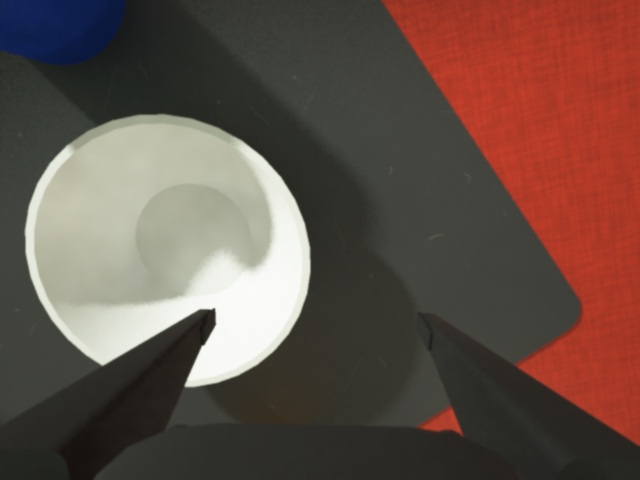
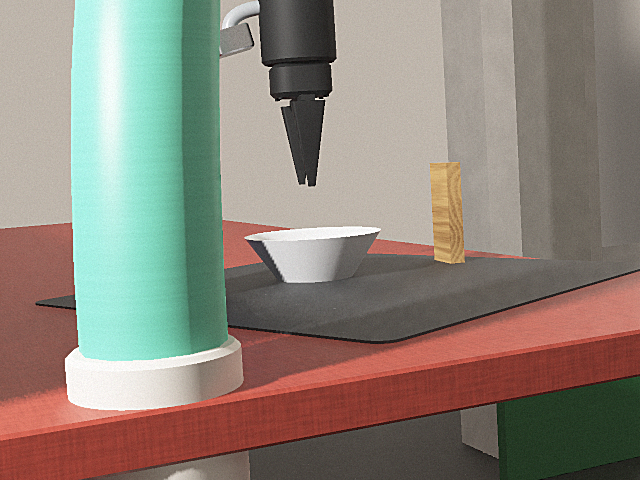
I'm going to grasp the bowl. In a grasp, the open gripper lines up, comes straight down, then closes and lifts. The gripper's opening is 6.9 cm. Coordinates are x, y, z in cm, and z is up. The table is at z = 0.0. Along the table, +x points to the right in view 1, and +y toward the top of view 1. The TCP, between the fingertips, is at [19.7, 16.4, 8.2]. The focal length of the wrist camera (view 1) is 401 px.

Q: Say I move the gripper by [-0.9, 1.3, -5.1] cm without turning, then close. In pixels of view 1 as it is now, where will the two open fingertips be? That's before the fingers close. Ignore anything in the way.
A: [223, 242] and [373, 246]

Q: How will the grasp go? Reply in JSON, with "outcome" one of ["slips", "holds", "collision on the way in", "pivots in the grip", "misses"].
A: {"outcome": "pivots in the grip"}

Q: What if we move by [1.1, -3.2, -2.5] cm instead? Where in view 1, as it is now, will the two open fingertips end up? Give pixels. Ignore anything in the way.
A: [262, 361] and [424, 364]

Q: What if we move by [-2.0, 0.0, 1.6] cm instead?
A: [137, 338] and [362, 342]

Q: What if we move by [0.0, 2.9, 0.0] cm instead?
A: [211, 233] and [421, 238]

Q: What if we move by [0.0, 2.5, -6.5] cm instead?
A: [247, 212] and [388, 215]

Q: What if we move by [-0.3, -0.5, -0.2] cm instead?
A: [208, 326] and [405, 330]

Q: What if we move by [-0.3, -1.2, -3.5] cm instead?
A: [232, 306] and [390, 309]
